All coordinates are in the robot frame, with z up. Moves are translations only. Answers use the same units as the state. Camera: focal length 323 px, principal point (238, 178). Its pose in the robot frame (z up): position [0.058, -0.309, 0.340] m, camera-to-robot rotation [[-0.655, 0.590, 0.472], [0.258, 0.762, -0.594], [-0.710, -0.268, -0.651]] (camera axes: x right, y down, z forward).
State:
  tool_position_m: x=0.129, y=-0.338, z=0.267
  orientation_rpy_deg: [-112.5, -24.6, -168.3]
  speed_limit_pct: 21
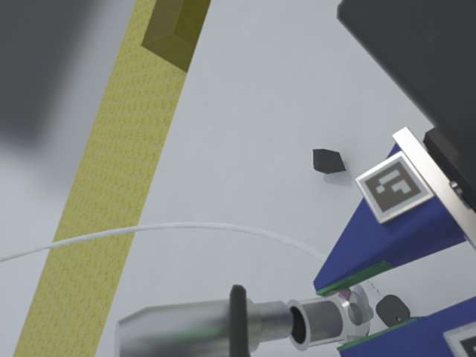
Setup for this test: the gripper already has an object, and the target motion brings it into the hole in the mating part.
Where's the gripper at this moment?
x=0.129, y=-0.338, z=0.267
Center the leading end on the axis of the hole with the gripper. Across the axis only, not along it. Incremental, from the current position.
x=0.003, y=0.001, z=-0.002
